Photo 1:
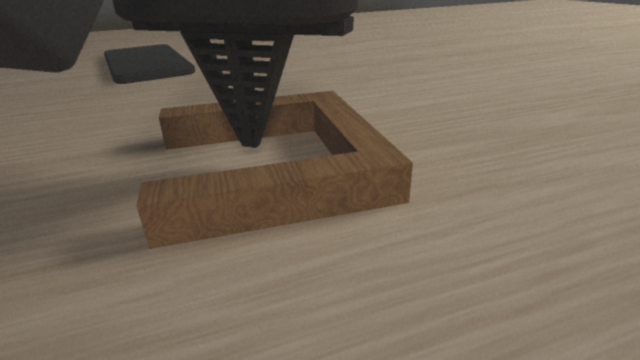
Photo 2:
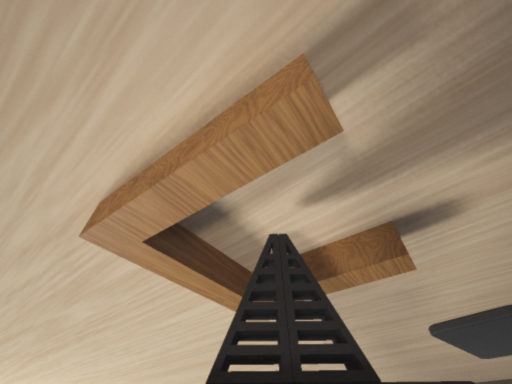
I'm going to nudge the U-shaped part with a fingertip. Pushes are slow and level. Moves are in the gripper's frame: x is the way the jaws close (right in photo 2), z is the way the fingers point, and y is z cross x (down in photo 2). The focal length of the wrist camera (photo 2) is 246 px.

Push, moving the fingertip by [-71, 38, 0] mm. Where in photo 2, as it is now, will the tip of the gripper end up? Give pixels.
[151, 277]

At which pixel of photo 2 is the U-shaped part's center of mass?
[243, 245]

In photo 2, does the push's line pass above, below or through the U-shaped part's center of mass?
Through it

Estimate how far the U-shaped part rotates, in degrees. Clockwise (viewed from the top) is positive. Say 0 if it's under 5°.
0
